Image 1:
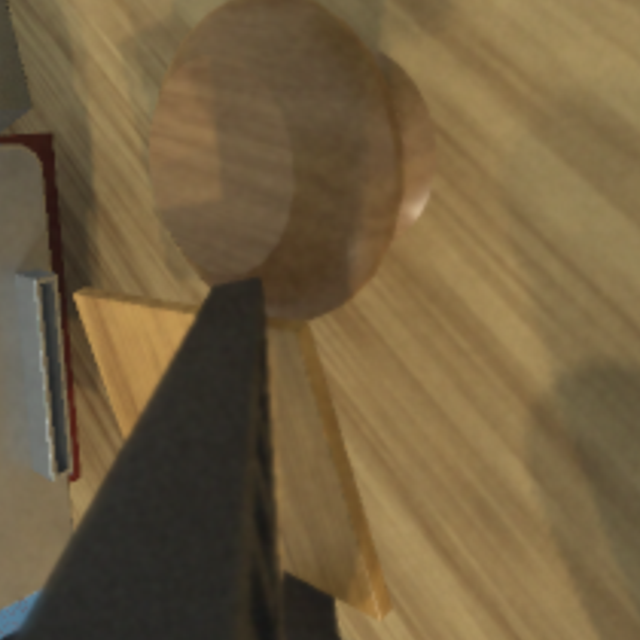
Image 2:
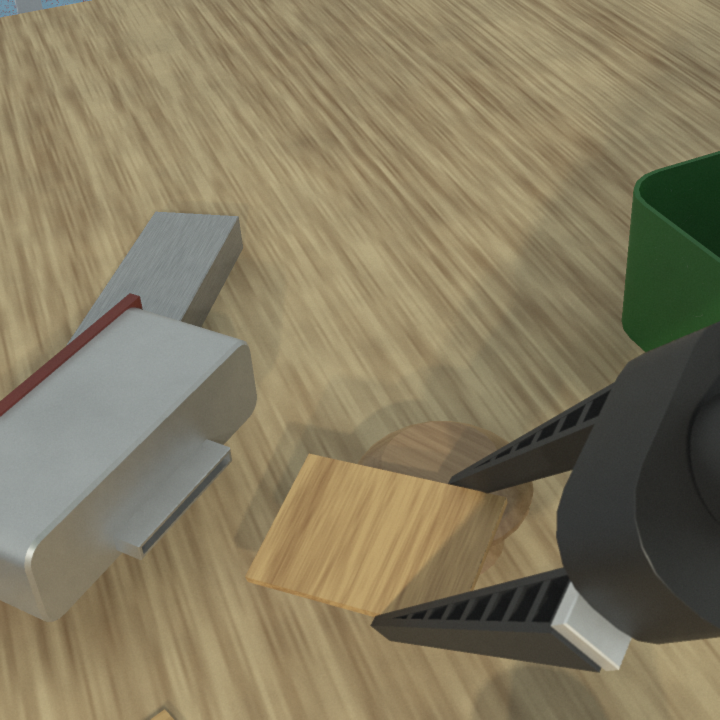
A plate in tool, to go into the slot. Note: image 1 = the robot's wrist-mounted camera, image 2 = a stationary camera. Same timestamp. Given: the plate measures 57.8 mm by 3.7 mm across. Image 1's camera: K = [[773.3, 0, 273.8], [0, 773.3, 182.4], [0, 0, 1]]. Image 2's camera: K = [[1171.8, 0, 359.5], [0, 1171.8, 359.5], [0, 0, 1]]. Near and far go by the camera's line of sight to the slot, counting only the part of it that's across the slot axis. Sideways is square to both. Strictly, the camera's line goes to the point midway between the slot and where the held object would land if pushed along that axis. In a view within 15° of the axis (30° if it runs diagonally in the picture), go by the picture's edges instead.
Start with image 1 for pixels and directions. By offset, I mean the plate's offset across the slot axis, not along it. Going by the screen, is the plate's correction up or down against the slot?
The correction is down on the screen.

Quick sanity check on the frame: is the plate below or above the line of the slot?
Above

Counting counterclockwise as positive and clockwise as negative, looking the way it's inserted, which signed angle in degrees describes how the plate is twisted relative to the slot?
13.2°

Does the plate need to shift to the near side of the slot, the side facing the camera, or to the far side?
far

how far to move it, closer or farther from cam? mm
farther, 7.1 mm

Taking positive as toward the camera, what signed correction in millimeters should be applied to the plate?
-7.1 mm

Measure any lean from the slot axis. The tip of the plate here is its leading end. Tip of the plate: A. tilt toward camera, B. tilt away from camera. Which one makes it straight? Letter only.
A

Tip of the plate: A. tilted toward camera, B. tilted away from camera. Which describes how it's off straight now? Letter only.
B

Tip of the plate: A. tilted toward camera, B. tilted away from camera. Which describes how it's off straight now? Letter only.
B
